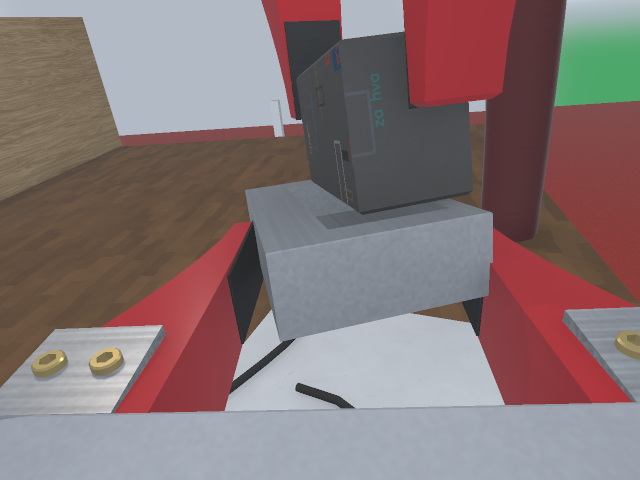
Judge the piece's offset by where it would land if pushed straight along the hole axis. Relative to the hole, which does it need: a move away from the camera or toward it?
toward
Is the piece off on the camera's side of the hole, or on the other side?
the other side
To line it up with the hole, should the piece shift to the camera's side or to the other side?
the camera's side
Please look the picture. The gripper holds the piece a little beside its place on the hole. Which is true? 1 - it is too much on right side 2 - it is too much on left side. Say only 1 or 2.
1
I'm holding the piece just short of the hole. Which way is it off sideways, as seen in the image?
Right.
